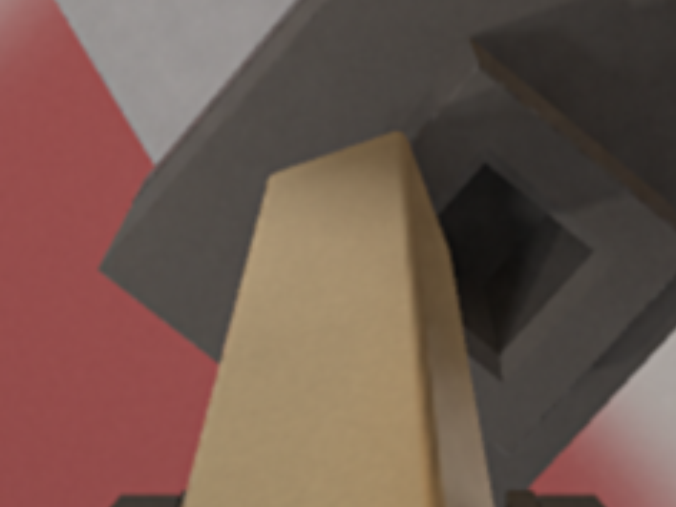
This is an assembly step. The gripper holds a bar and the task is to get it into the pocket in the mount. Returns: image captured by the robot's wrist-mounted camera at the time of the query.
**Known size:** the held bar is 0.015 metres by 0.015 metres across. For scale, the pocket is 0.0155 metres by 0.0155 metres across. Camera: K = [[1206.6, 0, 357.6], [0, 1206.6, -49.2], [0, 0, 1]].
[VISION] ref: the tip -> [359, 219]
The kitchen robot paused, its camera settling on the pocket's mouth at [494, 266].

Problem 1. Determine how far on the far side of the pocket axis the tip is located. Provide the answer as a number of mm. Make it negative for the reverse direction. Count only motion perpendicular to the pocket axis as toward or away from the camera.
-8.3

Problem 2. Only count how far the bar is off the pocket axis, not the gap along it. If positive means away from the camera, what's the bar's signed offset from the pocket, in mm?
-8.3 mm

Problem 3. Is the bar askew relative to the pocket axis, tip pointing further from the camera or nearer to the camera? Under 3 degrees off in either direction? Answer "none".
none

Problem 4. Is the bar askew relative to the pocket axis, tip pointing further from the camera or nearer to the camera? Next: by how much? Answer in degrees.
1 degree further

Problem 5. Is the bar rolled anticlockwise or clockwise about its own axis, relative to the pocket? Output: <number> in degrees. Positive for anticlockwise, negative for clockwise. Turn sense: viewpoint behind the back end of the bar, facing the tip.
-30

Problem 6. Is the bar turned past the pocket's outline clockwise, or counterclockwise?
clockwise

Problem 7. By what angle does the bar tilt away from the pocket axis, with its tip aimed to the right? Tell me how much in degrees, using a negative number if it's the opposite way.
0

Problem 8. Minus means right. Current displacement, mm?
13.3 mm
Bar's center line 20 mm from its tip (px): [357, 298]
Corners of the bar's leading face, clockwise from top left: [265, 176], [403, 128], [452, 261], [315, 308]
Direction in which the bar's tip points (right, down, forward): [0.01, -0.12, 0.99]
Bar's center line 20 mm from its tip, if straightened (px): [358, 303]
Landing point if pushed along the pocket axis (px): [359, 208]
